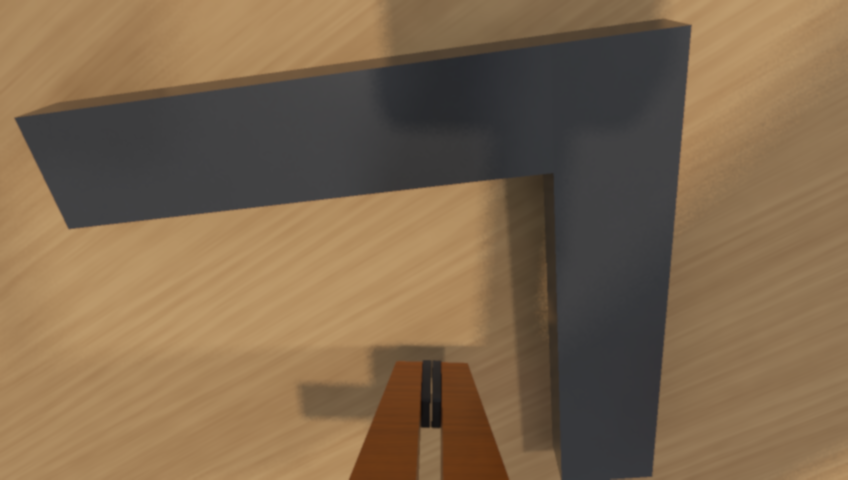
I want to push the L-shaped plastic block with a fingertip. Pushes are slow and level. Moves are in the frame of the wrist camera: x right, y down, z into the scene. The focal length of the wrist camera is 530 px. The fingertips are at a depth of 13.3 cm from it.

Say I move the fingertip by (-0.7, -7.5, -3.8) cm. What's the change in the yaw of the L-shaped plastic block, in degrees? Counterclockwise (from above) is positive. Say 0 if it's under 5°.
-9

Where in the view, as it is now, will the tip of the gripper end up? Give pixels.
(395, 6)

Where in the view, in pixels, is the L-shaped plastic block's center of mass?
(467, 222)
